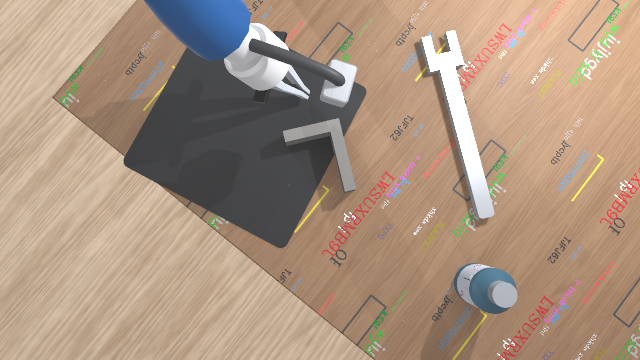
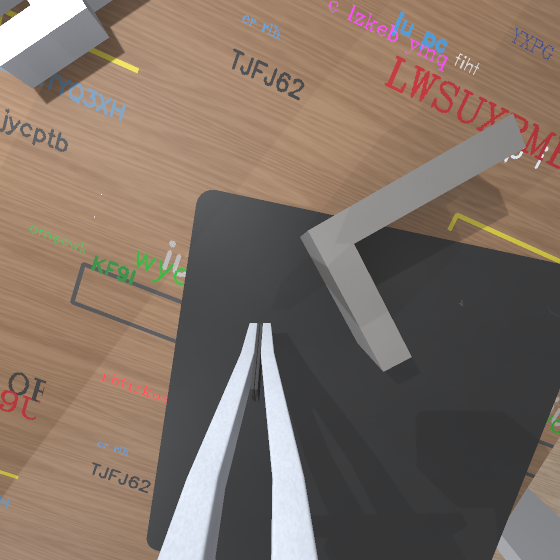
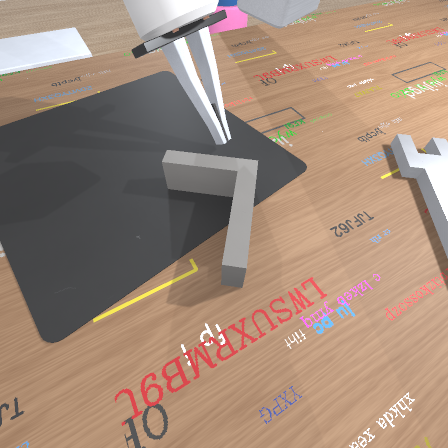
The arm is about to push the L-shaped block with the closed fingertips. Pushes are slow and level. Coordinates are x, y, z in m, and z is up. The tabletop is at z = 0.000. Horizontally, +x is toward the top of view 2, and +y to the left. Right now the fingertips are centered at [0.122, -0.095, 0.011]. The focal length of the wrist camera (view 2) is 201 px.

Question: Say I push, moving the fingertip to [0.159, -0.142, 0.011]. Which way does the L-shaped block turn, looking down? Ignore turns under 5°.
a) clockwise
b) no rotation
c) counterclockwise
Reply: b

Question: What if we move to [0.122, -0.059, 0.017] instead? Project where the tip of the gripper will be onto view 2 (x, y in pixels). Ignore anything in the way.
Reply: [191, 334]
